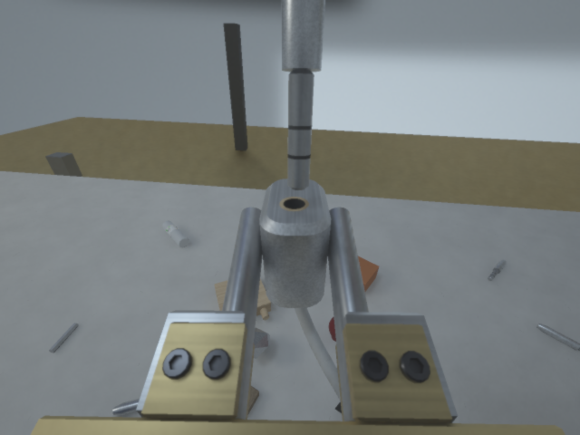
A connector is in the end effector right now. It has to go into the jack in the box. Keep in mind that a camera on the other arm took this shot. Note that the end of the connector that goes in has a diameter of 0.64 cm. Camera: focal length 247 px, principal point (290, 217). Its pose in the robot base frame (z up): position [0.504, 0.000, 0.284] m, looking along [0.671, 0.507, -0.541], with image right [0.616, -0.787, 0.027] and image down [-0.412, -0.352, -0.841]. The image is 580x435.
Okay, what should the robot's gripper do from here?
Swing the connector's rear end 7° towards the camera, pivoting on its tip. Move the connector 0.0012 m left and 0.0010 m away from the camera. Then guide it straight in.

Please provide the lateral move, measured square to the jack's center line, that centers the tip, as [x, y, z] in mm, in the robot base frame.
[0.1, 1.6, 0.0]

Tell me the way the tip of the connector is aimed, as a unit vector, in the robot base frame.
[-0.09, -0.09, -0.99]
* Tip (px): (298, 187)
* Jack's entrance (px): (294, 203)
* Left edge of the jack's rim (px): (283, 203)
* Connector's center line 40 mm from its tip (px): (302, 19)
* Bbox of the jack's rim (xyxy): [283, 198, 305, 209]
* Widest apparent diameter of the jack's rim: 22 px
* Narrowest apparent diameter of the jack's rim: 11 px
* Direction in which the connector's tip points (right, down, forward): [-0.01, 0.90, 0.43]
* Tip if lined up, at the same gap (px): (294, 186)
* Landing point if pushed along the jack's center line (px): (298, 205)
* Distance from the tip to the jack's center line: 0.0016 m
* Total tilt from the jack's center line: 8°
